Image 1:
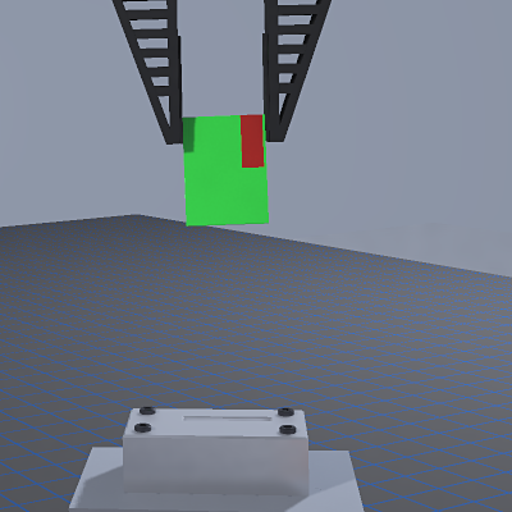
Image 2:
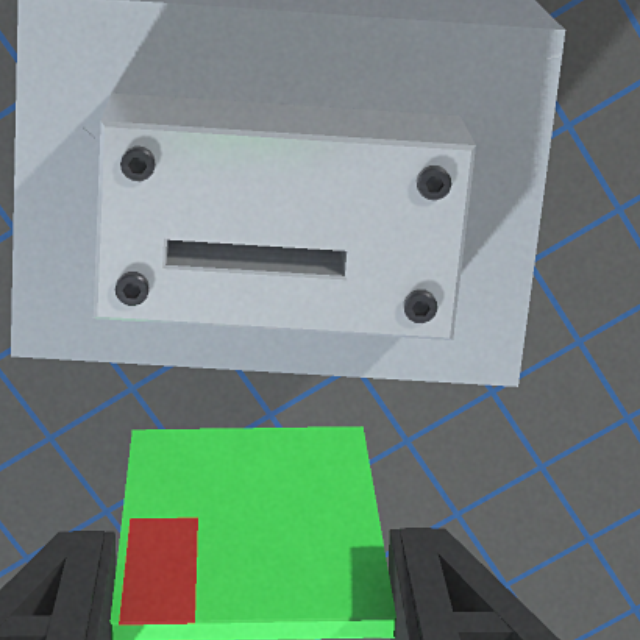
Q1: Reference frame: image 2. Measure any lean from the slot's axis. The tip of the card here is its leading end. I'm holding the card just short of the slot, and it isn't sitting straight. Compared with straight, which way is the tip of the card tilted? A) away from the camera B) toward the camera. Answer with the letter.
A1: B

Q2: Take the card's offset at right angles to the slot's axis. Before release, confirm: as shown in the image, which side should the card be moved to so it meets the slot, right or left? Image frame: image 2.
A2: Right

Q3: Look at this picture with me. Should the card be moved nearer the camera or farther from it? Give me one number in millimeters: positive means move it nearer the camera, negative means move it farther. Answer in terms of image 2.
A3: -2 mm

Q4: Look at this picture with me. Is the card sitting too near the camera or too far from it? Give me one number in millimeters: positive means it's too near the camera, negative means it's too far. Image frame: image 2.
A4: +2 mm

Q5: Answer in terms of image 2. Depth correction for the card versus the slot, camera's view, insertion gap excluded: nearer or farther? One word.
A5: farther

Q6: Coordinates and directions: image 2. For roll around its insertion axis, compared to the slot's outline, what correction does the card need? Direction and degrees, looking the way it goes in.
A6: Clockwise 4°
